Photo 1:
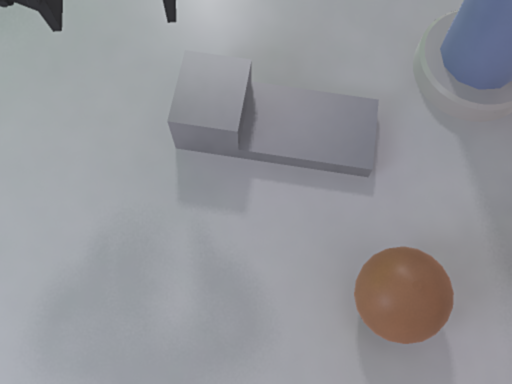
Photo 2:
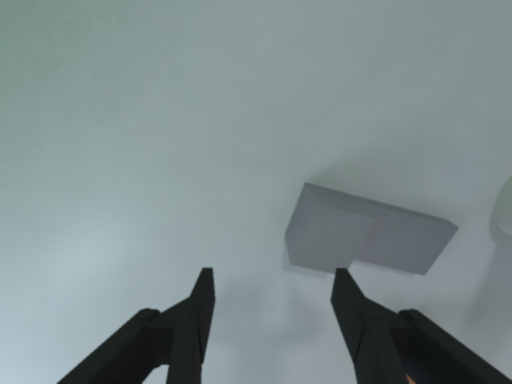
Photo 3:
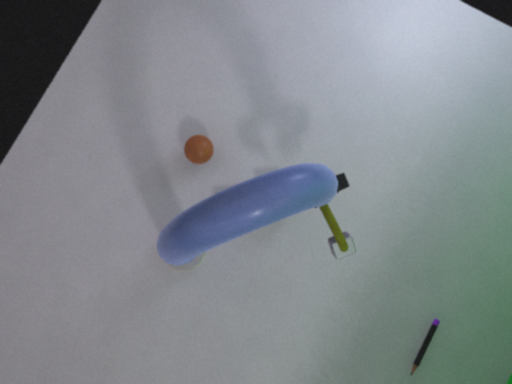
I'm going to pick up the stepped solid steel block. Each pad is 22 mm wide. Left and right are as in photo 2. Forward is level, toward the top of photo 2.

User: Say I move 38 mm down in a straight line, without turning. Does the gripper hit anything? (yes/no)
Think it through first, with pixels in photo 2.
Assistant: Path of the gripper's tip: (273, 285) to (269, 239)
Height above the table: 102 mm to 64 mm
Nothing is in the way.
Answer: no
